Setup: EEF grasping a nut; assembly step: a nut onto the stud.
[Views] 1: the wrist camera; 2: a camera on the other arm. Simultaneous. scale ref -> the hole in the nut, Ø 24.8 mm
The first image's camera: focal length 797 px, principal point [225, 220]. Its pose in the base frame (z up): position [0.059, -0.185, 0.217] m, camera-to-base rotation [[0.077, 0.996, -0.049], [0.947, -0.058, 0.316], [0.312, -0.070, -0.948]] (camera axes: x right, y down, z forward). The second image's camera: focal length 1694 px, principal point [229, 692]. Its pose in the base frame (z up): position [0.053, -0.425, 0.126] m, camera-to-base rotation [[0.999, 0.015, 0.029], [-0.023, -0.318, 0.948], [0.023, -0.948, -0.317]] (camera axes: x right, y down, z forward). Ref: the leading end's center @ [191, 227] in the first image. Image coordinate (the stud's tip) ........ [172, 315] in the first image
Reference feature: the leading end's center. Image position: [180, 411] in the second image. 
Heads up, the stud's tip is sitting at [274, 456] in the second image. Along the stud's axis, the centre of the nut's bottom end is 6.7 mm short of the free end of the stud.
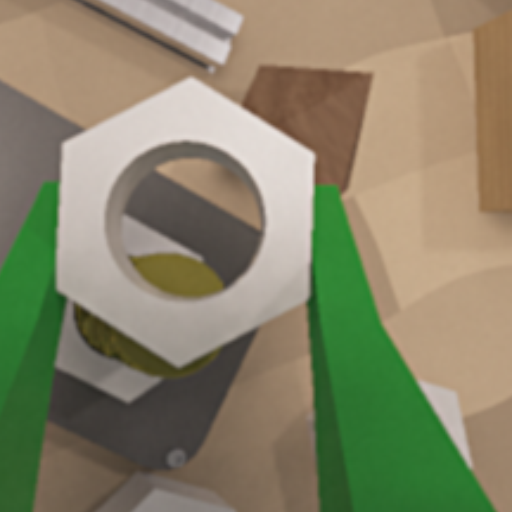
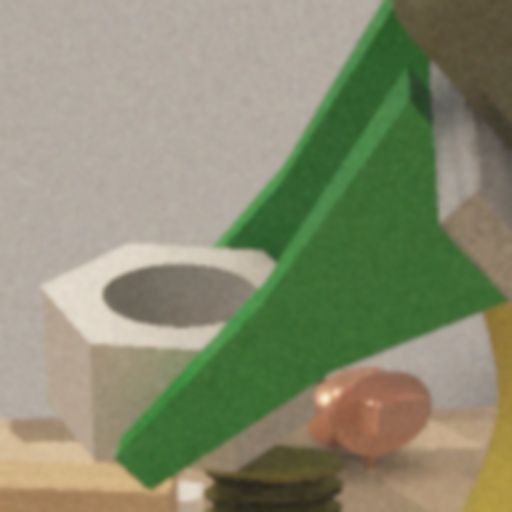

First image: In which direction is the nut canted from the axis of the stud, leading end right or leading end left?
right
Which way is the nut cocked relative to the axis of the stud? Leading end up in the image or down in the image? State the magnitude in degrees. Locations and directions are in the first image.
1 degree up
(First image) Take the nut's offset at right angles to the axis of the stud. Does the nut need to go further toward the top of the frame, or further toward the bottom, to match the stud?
Further toward the bottom
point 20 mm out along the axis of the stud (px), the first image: [203, 320]
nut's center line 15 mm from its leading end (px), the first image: [186, 222]
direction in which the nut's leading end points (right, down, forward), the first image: [0.00, 0.06, 1.00]
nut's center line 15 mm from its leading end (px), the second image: [180, 326]
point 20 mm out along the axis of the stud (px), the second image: [278, 333]
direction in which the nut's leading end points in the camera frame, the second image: [-0.02, 0.80, 0.60]
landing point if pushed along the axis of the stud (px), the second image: [179, 451]
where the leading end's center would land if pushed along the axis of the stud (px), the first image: [181, 229]
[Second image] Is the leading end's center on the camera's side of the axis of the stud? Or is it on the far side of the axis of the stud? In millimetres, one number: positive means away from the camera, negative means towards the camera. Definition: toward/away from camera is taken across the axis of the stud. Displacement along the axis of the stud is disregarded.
3
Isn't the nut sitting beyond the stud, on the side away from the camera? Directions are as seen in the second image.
Yes
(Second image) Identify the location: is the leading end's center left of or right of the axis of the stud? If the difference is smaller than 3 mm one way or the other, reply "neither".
left
